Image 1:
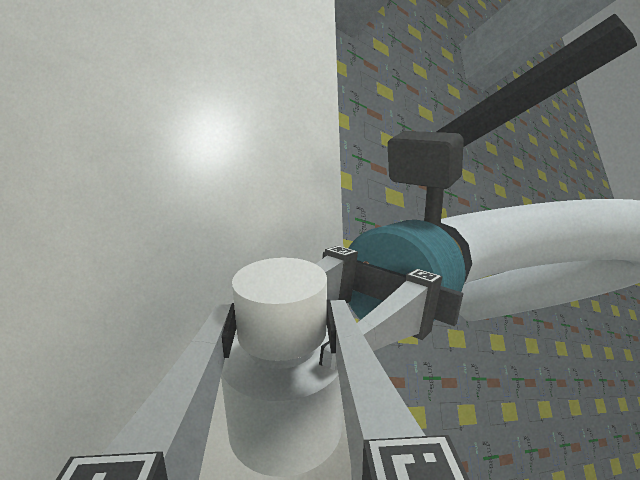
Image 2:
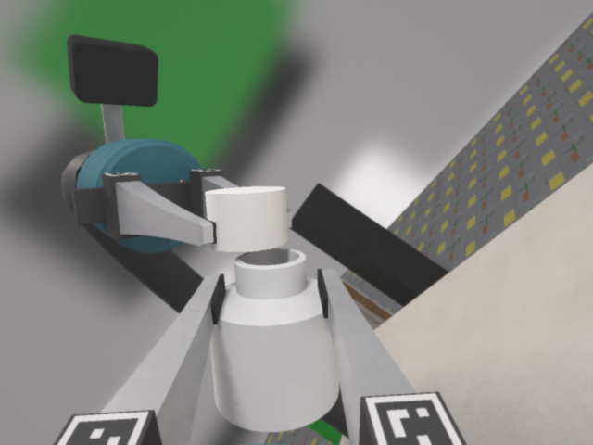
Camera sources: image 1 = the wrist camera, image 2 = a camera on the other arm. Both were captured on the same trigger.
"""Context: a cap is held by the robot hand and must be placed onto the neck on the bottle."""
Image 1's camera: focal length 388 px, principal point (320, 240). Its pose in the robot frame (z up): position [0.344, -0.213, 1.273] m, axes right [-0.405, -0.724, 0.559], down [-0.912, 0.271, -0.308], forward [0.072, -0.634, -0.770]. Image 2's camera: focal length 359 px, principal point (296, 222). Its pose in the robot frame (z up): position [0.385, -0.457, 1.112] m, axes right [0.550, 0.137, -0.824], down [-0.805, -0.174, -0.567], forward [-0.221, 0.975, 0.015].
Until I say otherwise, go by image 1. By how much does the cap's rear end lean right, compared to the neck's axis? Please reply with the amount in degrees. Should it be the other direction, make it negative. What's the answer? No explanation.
0
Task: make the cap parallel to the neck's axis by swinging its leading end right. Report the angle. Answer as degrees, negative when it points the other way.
0
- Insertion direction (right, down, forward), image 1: [0.00, 0.92, 0.40]
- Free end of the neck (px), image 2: (270, 257)
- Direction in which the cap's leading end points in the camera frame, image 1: [0.00, 0.92, 0.40]
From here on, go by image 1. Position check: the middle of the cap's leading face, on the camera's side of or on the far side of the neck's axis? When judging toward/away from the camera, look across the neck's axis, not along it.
Camera's side
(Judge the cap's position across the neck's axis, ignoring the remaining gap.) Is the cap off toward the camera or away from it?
toward
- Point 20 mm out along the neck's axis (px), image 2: (267, 213)
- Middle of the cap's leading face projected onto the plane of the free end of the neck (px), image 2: (249, 252)
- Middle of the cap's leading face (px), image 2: (249, 242)
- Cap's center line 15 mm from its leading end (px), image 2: (247, 211)
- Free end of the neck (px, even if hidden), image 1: (281, 320)
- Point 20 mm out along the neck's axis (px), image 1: (279, 281)
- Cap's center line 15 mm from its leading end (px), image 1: (280, 300)
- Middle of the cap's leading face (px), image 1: (282, 331)
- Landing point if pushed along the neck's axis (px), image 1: (282, 340)
